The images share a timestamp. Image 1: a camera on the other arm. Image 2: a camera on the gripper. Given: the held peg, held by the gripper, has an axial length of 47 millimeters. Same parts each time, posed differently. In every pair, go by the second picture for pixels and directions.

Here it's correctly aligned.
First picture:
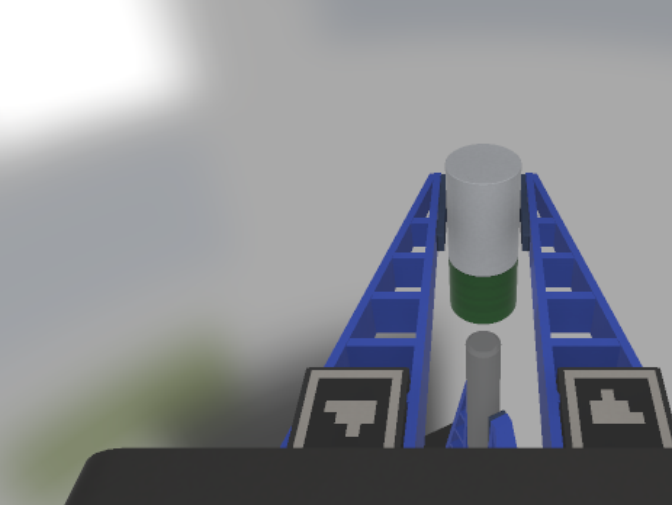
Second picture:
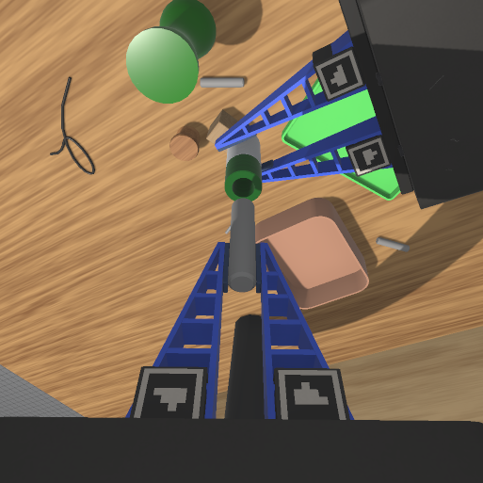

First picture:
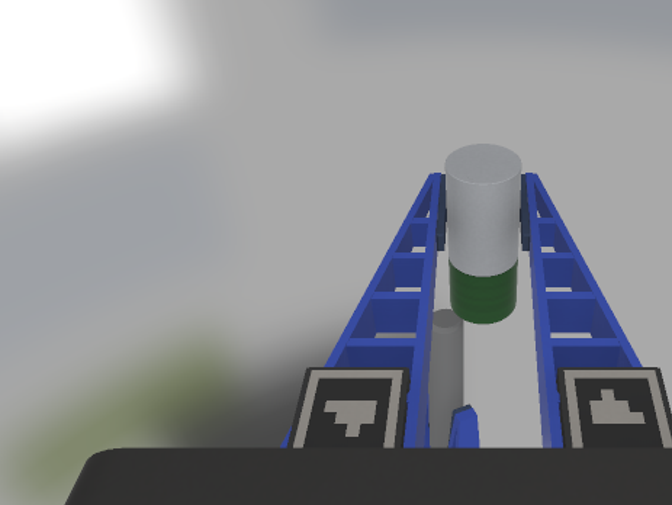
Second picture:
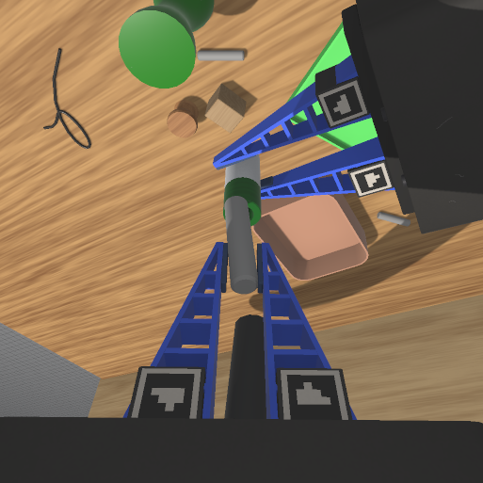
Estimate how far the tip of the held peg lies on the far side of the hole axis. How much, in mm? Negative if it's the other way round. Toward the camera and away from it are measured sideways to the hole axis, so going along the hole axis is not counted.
-9.7
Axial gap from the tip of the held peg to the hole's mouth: 4.0 mm

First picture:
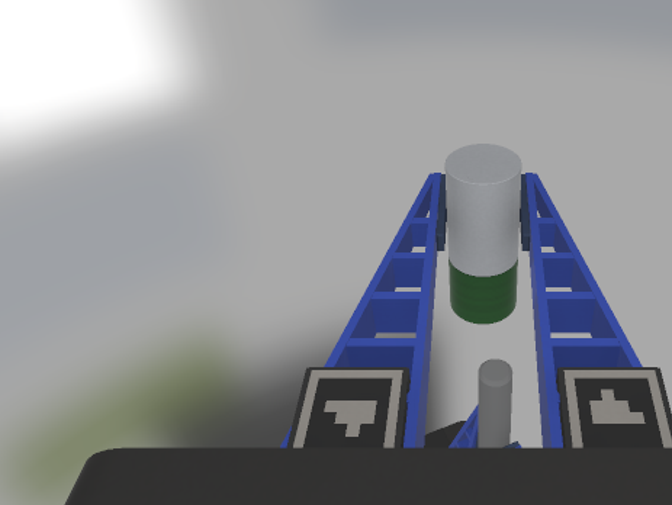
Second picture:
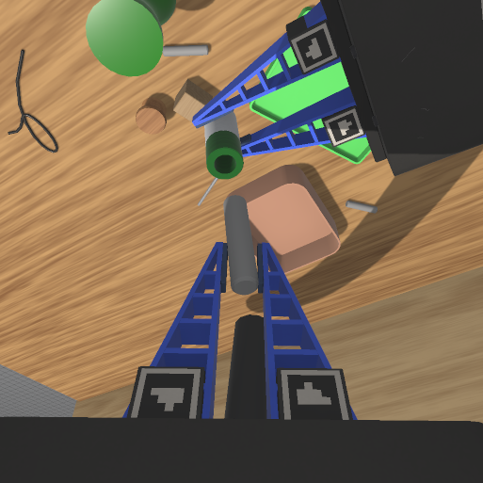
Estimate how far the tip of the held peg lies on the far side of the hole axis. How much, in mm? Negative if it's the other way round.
2.8
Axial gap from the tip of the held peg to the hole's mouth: 25.5 mm
